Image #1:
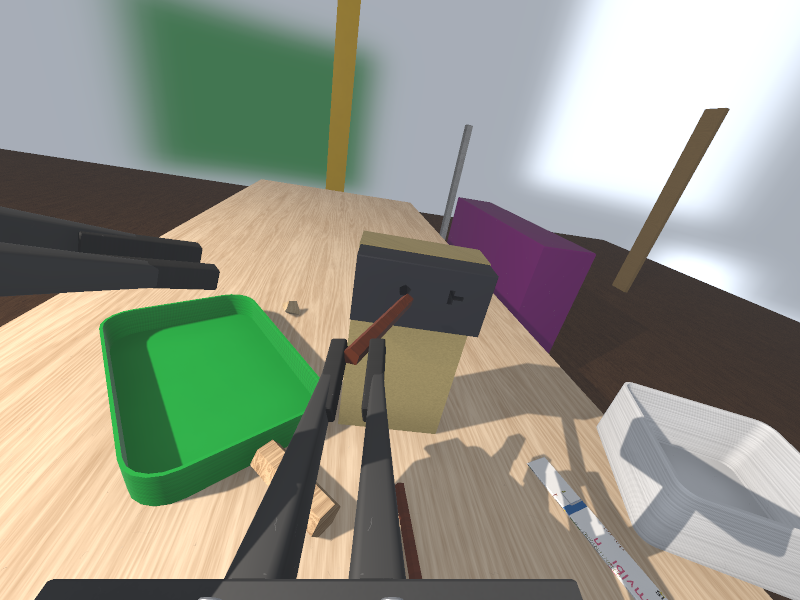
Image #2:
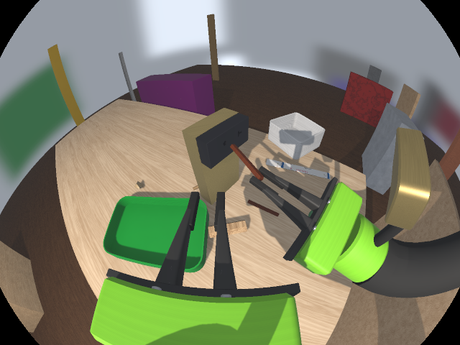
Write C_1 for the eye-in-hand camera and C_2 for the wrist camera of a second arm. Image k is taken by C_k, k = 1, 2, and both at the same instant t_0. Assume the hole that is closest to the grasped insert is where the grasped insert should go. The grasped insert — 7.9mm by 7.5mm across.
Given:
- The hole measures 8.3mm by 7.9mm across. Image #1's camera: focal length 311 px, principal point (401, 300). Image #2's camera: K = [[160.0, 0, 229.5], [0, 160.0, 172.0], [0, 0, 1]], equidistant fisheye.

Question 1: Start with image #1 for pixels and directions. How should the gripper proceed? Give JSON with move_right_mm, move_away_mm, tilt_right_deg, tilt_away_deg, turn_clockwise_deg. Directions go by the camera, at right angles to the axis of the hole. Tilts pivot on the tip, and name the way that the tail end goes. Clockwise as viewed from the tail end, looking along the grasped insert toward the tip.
{"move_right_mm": -1.4, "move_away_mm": -0.4, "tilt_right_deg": 21, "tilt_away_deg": 8, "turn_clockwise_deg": 10}
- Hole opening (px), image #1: (404, 290)
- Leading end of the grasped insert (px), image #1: (407, 299)
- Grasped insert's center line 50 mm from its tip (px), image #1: (372, 334)
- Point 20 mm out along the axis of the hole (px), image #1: (405, 305)
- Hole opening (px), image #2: (225, 143)
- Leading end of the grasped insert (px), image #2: (232, 146)
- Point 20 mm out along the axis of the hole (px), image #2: (235, 148)
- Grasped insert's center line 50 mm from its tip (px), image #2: (251, 167)
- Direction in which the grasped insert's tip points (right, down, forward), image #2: [-0.44, -0.62, 0.65]
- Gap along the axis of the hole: 12.9 mm
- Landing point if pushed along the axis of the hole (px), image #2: (225, 142)
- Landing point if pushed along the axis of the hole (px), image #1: (406, 290)

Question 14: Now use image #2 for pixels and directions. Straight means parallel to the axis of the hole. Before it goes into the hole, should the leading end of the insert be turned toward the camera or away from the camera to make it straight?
toward

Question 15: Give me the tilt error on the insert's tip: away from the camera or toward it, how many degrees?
Away from the camera, 17.3°
